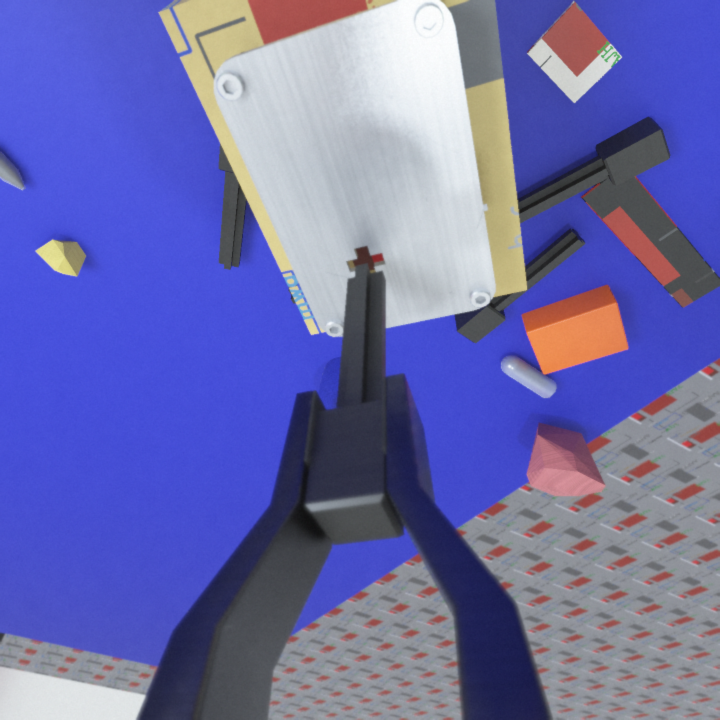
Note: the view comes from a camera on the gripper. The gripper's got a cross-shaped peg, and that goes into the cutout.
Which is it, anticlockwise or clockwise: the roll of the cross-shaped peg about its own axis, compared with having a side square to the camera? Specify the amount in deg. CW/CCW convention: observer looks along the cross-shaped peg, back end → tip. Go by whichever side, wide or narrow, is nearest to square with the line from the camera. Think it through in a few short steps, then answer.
Across its tip, its midline runs from (349, 283) to (384, 275)
Square to the camera, that would run from (348, 278) to (384, 280)
So it's rolled about 19° anticlockwise
So: Anticlockwise, 19°
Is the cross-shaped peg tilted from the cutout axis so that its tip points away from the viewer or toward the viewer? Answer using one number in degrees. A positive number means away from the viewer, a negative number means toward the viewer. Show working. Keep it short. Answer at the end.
If it were straight, the cross-shaped peg would be seen about 35° from end-on
It's seen about 35° from end-on
Its back end leans 35 - 35 = 0°
So: 0
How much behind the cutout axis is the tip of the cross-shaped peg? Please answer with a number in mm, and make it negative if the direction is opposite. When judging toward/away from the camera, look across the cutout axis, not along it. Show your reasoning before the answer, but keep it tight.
Tip at (366, 279), cutout at (365, 262)
Gap along the axis ≈ 8.3 mm
Pushed straight in, it lands at (367, 264)
Its miss has a component of 1.2 px away from the viewer
Scale that way ≈ 2.66 px/mm
Offset = 1.2 / 2.66 = 0.5 mm
So: +0.5
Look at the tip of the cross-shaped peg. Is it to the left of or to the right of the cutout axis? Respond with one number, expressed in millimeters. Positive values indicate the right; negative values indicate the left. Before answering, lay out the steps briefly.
Tip at (366, 279), cutout at (365, 262)
Gap along the axis ≈ 8.3 mm
Pushed straight in, it lands at (367, 264)
Its miss has a component of 1.6 px to the right
Scale that way ≈ 3.15 px/mm
Offset = 1.6 / 3.15 = 0.5 mm
So: +0.5
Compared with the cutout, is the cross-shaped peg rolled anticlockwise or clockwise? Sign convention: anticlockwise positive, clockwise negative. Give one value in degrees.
+1
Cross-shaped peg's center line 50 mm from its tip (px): (361, 401)
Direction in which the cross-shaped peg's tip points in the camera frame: [0.04, -0.69, 0.73]
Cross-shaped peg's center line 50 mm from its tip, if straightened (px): (361, 401)
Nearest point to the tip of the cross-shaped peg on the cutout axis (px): (365, 278)
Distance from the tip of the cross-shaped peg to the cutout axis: 0.7 mm
